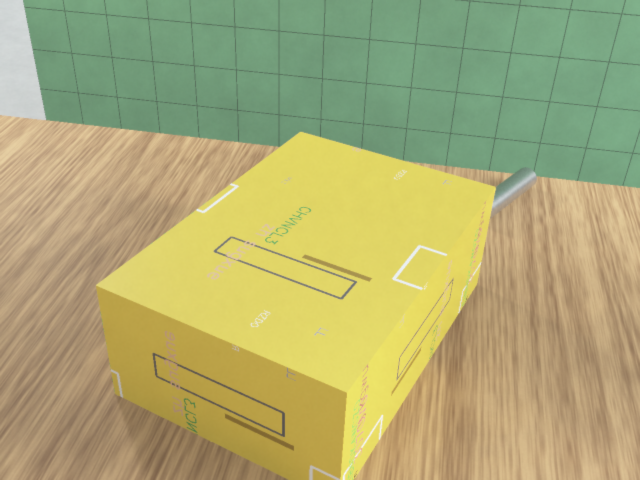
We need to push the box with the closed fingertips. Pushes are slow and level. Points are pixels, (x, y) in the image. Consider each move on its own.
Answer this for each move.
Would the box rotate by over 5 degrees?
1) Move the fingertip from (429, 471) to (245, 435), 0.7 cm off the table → Yes
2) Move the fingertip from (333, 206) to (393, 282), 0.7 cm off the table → Yes
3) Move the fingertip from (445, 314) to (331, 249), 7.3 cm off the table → No
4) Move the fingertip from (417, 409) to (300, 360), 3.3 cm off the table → Yes
